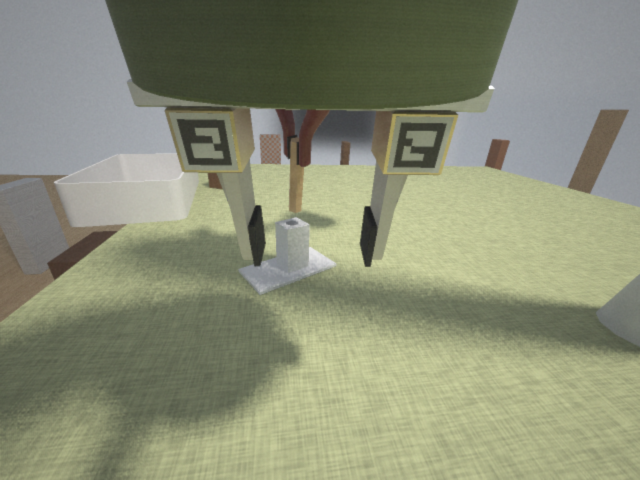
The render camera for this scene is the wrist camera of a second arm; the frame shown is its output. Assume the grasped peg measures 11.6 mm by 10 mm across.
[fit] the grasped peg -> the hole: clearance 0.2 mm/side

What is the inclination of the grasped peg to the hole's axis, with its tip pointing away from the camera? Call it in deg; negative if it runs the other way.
15

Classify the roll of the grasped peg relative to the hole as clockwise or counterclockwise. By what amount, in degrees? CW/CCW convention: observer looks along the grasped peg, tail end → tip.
Hard to tell from this view: somewhere between 9° clockwise and 25° counterclockwise. A closer look or another angle would help.

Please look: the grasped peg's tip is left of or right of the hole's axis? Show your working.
Tip at (294, 209), hole at (292, 223)
Gap along the axis ≈ 11.8 mm
Pushed straight in, it lands at (295, 222)
Its miss has a component of 2.7 px right
Scale that way ≈ 1.19 px/mm
Offset = 2.7 / 1.19 = 2.3 mm
Final answer: Right
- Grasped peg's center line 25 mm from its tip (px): (296, 181)
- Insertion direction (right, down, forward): [-0.04, 0.90, 0.42]
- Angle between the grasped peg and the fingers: 3°
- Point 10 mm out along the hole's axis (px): (292, 211)
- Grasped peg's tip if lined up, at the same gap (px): (292, 209)
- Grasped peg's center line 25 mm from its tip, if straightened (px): (294, 178)
